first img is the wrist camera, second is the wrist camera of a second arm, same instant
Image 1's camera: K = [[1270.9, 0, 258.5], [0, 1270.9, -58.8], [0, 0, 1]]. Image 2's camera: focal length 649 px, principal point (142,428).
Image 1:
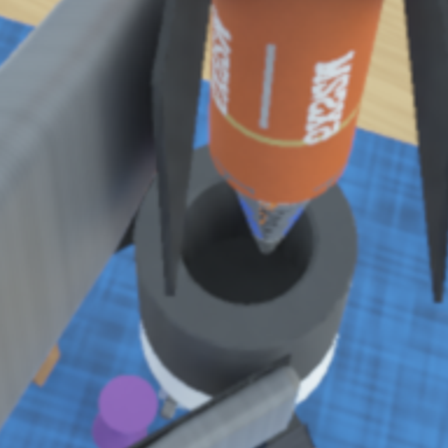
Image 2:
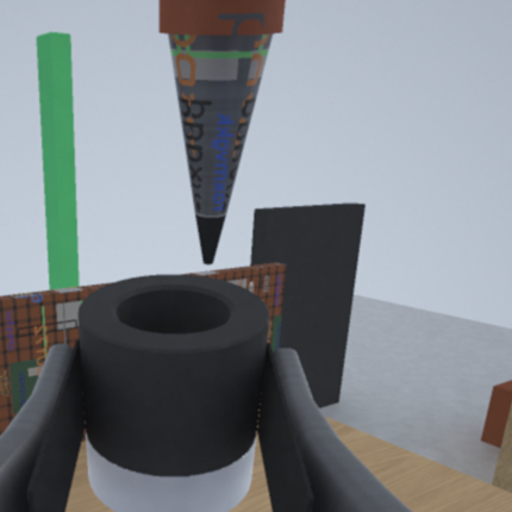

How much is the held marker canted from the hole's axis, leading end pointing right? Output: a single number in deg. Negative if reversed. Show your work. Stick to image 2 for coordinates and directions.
Leading end at (208,263)
30 mm back along its center line: (219,43)
If it were straight, that would be at (219,43)
The difference has a component of 0.0 px left
At about 7.56 px/mm, that's 0.0 / 7.56 = 0.0 mm
Its back end leans asin(0.0 / 30) = 0° that way
=> 0
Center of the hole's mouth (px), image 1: (246,237)
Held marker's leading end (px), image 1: (266,247)
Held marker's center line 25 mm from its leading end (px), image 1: (276,163)
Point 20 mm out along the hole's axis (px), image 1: (252,173)
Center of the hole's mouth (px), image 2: (173,307)
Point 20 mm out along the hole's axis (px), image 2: (176,181)
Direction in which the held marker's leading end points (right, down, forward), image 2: [0.01, 0.83, 0.56]
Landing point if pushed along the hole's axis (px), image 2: (205,308)
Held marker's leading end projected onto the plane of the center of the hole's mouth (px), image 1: (263,270)

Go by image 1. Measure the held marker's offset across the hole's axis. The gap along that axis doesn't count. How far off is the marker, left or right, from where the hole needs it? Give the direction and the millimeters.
2.9 mm right
